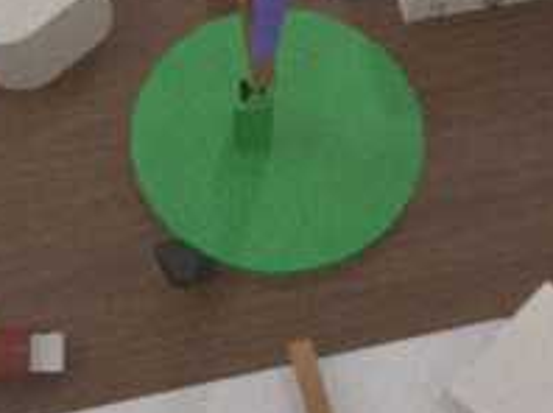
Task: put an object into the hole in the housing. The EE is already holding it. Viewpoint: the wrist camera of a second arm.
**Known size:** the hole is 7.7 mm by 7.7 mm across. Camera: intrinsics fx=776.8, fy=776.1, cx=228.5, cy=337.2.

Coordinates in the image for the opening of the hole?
(252, 90)
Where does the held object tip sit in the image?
(264, 82)
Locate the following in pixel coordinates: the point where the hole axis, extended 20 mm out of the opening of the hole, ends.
(253, 49)
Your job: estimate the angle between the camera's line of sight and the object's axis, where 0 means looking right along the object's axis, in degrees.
24.8°
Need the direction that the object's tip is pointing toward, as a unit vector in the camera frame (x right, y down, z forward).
[0.09, 0.11, 0.99]
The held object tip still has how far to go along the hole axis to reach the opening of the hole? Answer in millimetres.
4 mm
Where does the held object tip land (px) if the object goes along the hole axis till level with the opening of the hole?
(264, 89)
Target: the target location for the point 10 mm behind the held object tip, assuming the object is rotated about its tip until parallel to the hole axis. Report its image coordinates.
(265, 62)
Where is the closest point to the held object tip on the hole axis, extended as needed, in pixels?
(252, 83)
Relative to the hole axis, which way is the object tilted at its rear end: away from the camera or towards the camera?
Towards
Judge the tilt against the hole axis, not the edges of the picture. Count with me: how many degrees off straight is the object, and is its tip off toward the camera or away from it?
8.8 degrees, away from the camera.
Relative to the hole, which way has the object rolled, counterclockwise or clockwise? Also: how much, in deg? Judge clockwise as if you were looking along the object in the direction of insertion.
Unclear from this view: probably between 5.0° clockwise and 26.0° counterclockwise. A closer look or another angle would help.
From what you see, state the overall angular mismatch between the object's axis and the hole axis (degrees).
9.8°
